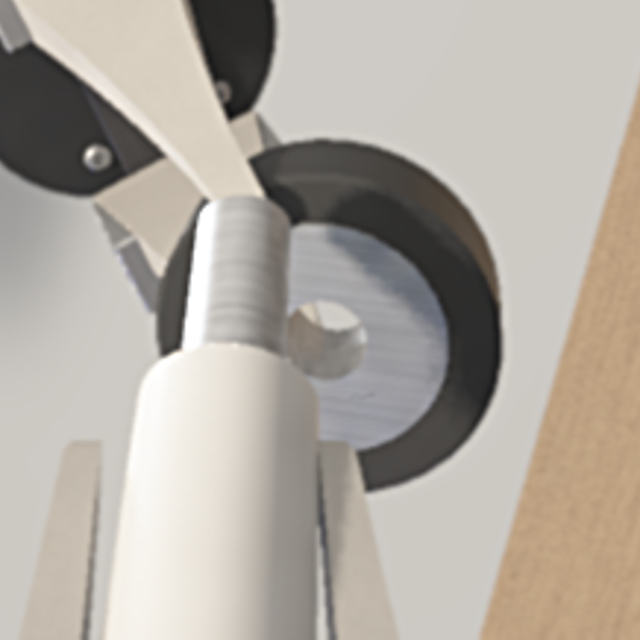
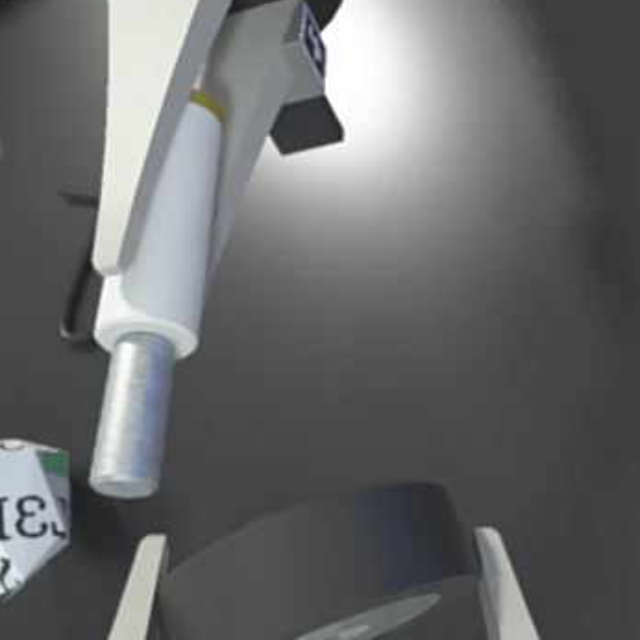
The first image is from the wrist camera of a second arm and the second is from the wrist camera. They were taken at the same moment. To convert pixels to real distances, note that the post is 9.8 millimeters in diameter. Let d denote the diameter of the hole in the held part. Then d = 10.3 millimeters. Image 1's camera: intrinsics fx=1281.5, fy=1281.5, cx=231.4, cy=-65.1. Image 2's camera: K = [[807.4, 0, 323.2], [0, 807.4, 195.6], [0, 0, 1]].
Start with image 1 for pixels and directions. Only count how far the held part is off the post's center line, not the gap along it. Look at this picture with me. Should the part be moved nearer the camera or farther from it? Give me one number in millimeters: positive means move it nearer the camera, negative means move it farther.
+25 mm

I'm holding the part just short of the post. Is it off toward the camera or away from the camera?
It's off away from the camera.

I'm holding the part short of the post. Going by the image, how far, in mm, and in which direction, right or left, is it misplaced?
9 mm, right

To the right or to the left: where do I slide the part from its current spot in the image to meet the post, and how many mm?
To the left, 9 mm

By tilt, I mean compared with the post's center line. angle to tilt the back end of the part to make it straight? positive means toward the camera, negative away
+19°

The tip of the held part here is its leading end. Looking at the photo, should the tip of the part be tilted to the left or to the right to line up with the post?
To the right.

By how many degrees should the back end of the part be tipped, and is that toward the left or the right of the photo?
7°, toward the left.
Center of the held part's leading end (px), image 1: x=324, y=340
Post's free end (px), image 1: x=245, y=225
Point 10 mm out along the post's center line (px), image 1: x=250, y=163
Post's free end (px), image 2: x=123, y=489
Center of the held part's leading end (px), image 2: x=304, y=544
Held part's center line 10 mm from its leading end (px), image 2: x=328, y=620
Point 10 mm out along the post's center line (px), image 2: x=111, y=564
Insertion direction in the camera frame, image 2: [0.01, -0.82, 0.58]
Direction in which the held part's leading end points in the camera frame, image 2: [-0.33, -0.77, 0.55]
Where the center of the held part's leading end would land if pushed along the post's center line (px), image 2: x=305, y=492
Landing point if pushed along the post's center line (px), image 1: x=323, y=388

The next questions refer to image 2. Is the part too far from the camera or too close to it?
Too close to the camera, by 4 mm.

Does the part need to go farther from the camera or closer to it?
Farther from the camera, by 4 mm.

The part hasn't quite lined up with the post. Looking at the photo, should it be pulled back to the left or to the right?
It should be pulled back to the left.

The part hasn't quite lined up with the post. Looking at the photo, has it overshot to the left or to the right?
It has overshot to the right.
